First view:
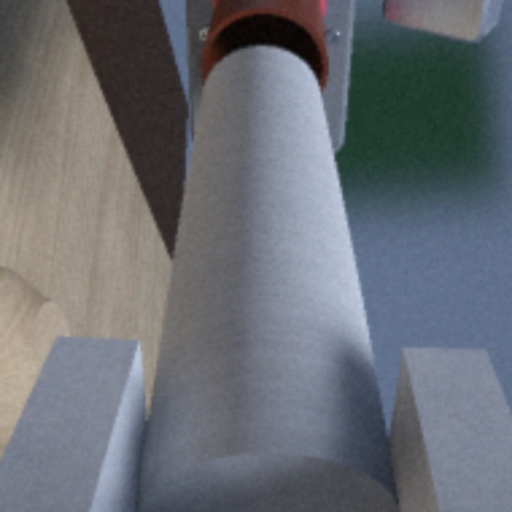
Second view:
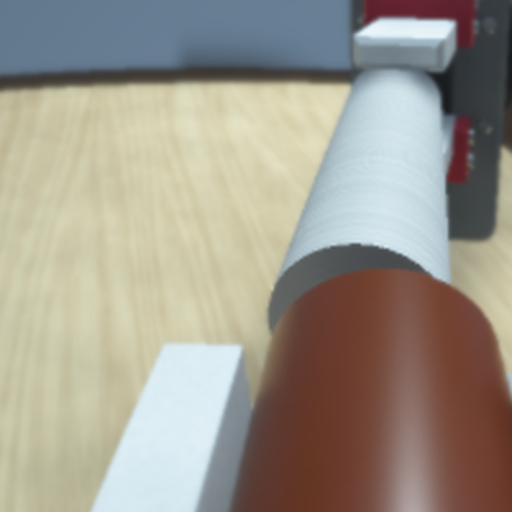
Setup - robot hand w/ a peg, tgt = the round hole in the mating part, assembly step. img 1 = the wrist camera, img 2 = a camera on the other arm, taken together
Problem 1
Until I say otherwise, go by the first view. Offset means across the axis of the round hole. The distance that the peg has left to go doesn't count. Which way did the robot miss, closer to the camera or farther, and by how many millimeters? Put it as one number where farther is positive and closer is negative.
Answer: +3.3 mm
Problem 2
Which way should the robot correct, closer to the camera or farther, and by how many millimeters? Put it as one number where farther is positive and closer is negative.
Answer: -3.3 mm
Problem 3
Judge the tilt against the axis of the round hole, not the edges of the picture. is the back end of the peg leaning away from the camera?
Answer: no
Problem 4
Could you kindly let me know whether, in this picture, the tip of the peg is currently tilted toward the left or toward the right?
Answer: The tip is tilted toward the left.
